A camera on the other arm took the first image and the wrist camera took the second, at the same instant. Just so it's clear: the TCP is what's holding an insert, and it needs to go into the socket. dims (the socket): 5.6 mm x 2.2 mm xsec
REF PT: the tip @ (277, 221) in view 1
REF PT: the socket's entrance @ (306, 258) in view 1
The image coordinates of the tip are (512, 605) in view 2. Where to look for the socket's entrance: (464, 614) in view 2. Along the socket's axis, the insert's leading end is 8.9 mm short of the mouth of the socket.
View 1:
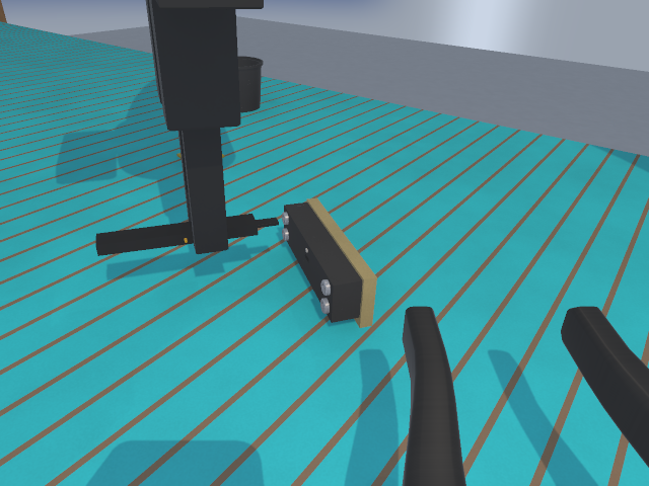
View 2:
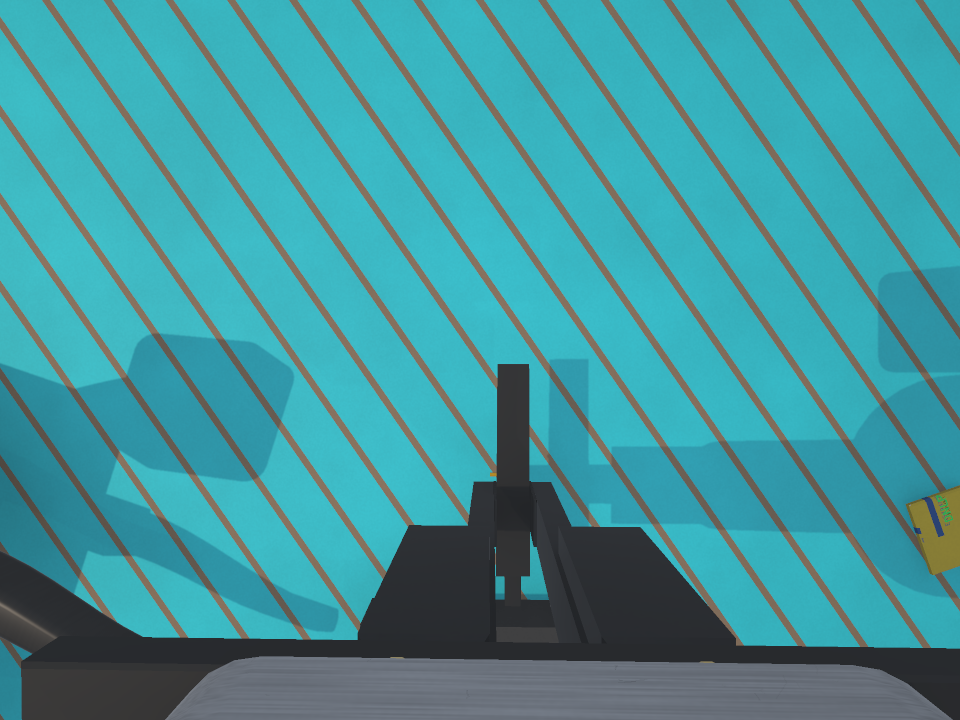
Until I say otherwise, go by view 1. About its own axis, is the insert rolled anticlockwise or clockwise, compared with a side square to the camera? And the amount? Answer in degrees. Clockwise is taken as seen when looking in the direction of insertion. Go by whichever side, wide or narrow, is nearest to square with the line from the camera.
Unclear from this view: probably between 36 degrees clockwise and 6 degrees anticlockwise. I'd look again from closer, or from another side.
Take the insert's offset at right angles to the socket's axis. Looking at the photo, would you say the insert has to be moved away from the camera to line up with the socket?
No
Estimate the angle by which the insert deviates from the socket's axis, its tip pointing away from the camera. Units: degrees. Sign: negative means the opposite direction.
1
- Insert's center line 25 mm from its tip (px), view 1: (219, 228)
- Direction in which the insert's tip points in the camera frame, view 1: [0.95, -0.14, 0.29]
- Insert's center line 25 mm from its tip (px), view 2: (512, 523)
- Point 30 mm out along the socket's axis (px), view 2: (464, 522)
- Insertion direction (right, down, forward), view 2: [-0.01, 1.00, 0.01]
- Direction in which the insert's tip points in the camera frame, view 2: [0.00, 1.00, 0.01]
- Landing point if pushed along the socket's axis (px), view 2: (512, 634)
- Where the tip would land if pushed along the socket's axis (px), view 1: (297, 218)
